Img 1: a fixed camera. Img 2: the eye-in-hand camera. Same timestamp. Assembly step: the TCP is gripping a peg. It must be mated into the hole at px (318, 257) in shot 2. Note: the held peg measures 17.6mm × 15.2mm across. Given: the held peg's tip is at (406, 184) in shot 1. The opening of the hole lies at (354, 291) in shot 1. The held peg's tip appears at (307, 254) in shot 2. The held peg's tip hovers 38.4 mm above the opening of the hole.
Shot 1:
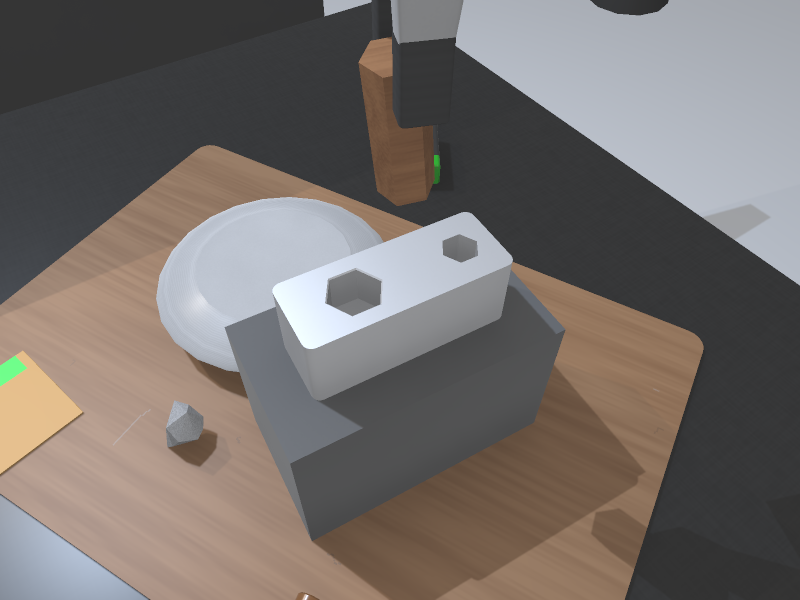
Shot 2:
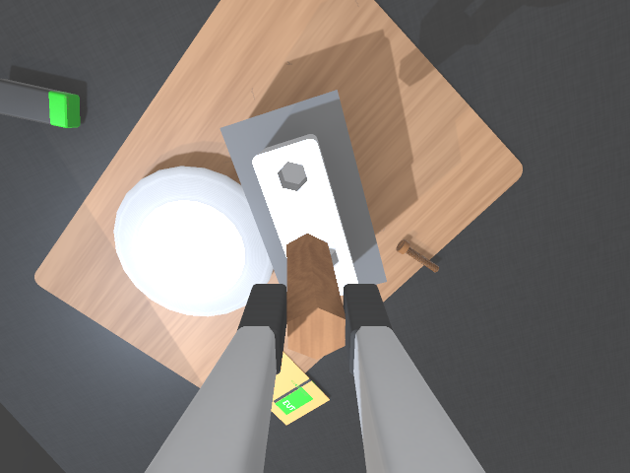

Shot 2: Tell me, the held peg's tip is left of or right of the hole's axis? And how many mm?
5.0 mm left
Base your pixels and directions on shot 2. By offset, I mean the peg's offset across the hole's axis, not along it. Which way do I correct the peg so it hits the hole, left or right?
right
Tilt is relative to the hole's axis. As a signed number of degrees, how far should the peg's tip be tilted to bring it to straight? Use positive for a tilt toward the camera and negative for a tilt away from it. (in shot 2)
-5.7°
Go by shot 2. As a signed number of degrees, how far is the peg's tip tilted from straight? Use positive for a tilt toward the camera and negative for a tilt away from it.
+5.7°
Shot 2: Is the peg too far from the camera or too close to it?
Too close to the camera, by 18.2 mm.
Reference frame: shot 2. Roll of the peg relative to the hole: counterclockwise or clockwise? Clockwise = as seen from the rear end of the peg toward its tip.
Clockwise
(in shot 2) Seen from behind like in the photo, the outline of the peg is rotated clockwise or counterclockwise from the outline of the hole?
clockwise
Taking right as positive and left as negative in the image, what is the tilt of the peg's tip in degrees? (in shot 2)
-4.4°
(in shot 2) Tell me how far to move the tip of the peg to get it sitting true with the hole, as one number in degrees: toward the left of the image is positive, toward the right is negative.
-4.4°
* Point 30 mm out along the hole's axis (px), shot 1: (349, 225)
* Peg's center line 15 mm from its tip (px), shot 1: (402, 146)
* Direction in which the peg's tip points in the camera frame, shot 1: [0.07, 0.57, 0.82]
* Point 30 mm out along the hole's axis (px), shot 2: (319, 286)
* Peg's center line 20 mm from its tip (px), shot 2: (310, 283)
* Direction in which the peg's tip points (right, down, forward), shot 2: [-0.08, -0.44, 0.90]
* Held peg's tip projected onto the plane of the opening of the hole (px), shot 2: (309, 222)
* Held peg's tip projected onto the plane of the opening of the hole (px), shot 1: (404, 272)
